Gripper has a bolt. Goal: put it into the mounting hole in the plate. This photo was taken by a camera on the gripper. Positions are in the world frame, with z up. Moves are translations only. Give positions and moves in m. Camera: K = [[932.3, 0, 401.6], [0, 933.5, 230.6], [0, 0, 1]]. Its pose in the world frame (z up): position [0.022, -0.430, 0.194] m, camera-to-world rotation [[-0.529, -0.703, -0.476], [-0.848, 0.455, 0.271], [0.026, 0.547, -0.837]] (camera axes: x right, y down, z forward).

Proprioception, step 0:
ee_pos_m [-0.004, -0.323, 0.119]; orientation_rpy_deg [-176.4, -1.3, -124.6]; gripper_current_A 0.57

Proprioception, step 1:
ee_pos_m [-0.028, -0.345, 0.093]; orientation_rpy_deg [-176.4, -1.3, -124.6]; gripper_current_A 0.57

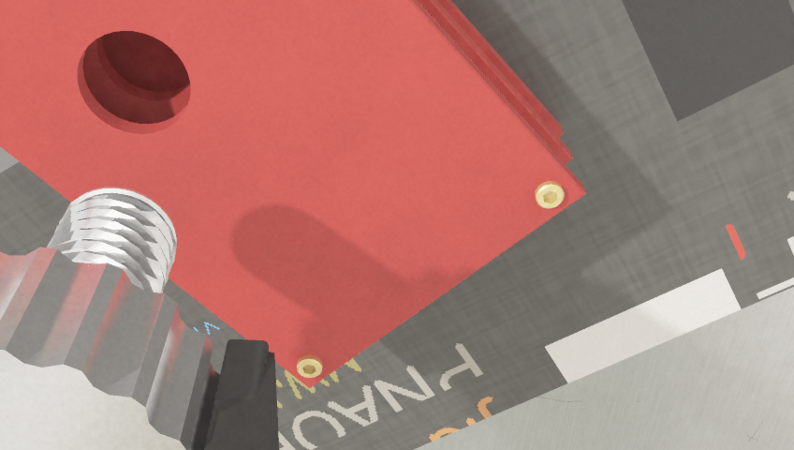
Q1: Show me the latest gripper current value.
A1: 0.57 A
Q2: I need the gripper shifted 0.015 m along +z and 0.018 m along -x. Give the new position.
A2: [-0.046, -0.345, 0.108]
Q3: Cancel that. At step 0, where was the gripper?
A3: [-0.004, -0.323, 0.119]
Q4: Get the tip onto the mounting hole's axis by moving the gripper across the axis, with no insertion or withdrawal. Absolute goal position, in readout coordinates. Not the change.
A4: [-0.014, -0.353, 0.093]
